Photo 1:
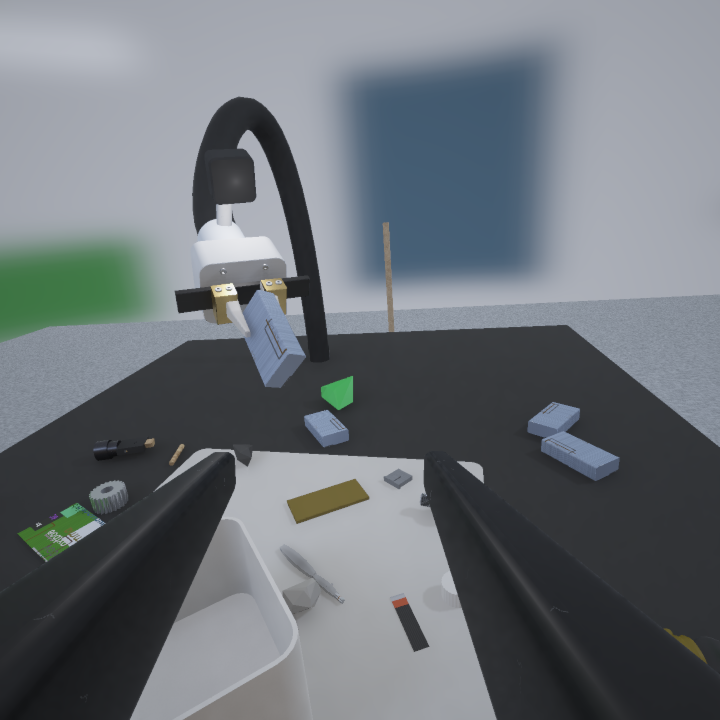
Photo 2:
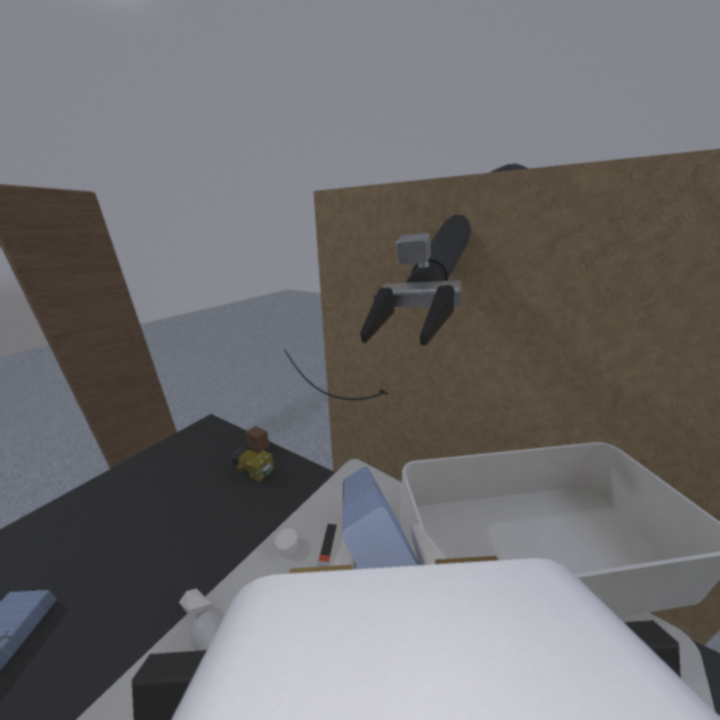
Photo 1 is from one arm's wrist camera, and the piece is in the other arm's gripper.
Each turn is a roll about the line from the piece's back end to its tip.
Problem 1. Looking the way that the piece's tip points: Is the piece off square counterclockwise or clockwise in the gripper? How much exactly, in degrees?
counterclockwise, 27.3 degrees
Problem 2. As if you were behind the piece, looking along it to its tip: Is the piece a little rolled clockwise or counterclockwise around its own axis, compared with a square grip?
counterclockwise
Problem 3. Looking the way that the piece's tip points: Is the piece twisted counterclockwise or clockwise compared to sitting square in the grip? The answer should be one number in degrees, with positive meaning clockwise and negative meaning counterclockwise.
-27.3
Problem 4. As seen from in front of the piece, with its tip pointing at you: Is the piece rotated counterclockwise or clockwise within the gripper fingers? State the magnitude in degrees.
clockwise, 27.3 degrees
